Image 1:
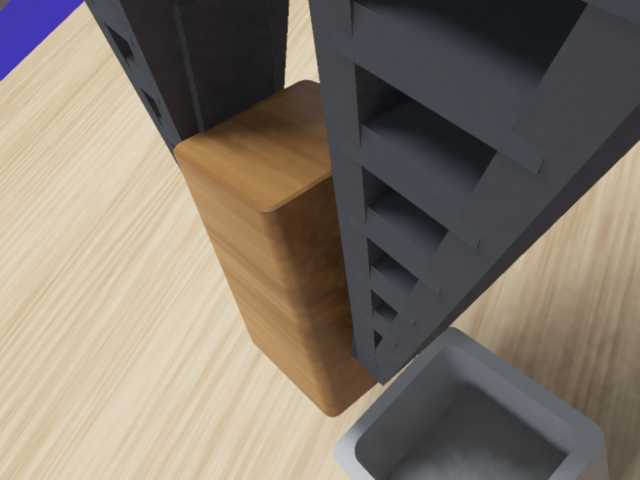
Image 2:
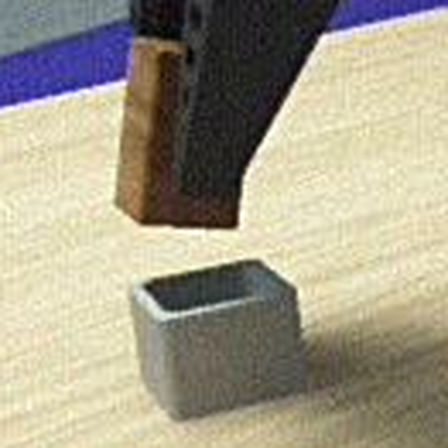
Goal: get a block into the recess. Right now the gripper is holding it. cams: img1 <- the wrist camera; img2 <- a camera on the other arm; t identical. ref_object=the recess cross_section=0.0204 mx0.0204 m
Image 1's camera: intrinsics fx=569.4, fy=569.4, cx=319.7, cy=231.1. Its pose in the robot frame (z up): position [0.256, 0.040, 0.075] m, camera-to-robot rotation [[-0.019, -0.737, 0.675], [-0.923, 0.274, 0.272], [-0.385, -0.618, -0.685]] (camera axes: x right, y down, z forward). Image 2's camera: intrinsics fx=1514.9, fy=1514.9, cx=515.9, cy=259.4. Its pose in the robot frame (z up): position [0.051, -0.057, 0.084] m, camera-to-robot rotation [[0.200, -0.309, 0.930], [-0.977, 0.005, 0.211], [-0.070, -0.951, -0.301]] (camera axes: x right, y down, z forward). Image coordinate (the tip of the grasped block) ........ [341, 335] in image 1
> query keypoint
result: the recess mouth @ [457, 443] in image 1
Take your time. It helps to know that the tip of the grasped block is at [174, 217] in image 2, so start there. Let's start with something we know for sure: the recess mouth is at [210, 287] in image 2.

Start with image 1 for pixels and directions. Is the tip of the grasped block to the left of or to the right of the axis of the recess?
Left
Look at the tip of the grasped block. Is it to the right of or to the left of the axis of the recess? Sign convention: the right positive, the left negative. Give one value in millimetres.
-11.5
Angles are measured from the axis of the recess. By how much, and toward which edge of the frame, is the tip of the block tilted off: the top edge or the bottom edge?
9° toward the bottom edge
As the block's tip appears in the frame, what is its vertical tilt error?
Tip tilted down
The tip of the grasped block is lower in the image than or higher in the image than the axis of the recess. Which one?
Higher
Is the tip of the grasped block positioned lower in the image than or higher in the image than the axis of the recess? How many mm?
13.2 mm higher
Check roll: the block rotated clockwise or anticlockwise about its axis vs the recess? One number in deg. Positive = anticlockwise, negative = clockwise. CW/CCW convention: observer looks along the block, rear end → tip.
+1
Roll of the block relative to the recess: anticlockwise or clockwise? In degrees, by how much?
1° anticlockwise
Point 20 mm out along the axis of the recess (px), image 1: [412, 370]
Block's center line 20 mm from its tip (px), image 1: [310, 218]
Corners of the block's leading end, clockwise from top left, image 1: [248, 339], [348, 267], [441, 330], [332, 423]
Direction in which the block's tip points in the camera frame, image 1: [0.19, 0.76, 0.61]
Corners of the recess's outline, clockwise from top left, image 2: [137, 284], [248, 261], [285, 290], [167, 315]
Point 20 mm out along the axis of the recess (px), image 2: [194, 175]
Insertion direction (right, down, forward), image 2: [0.07, 0.95, 0.30]
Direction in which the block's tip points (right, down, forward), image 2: [-0.16, 0.97, 0.19]
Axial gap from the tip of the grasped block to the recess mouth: 8.7 mm
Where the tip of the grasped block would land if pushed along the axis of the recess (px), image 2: [181, 263]
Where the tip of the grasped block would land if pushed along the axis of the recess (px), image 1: [363, 364]
